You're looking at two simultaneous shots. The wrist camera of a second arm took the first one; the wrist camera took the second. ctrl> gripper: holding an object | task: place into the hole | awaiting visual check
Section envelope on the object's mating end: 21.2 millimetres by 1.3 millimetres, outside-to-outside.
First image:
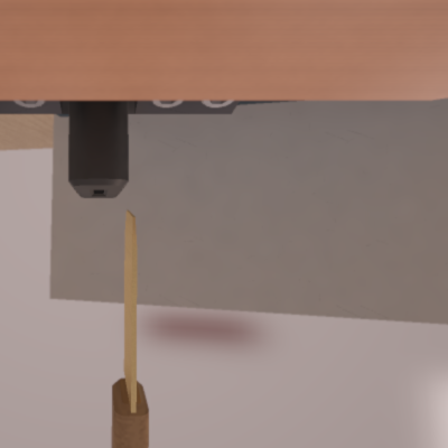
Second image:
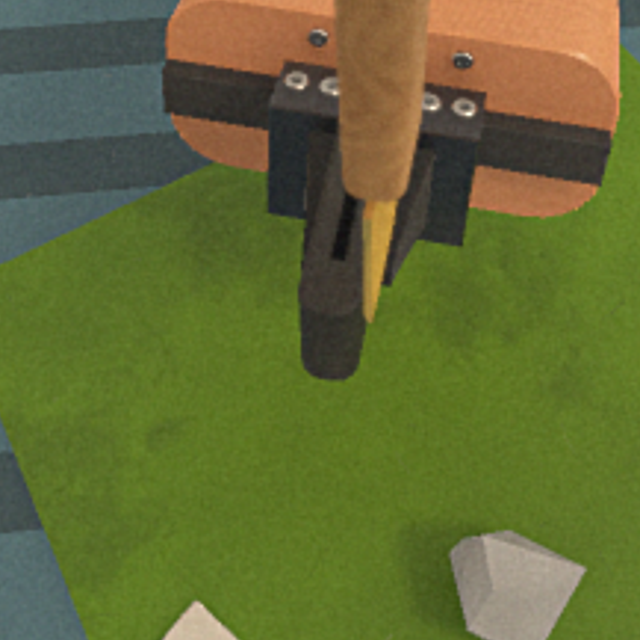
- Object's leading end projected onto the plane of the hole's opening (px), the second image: (380, 286)

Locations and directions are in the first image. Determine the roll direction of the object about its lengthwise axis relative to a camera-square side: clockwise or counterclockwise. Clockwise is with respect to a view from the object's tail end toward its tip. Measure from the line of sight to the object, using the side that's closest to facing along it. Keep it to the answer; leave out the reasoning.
Clockwise
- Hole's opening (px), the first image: (98, 193)
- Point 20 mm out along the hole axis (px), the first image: (98, 278)
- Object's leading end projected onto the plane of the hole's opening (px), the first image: (130, 197)
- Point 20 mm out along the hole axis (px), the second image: (350, 147)
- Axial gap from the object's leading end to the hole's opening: 4.5 mm

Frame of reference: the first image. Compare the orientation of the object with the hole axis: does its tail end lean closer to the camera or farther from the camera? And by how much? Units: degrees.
Farther, 7.0°

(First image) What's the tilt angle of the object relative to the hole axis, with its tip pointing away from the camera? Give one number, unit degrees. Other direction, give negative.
-7.0
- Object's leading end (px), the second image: (380, 274)
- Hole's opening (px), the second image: (349, 205)
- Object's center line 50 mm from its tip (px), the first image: (129, 395)
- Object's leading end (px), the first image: (130, 213)

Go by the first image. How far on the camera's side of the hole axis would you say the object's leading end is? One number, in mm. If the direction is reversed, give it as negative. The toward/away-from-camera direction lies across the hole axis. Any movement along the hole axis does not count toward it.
-15.8

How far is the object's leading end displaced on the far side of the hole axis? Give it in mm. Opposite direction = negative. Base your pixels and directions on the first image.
15.8

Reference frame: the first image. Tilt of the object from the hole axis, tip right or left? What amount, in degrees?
Right, 0.7°
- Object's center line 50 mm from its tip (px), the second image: (383, 145)

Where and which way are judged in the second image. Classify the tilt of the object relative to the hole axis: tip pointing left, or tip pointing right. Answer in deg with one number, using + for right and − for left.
1.4
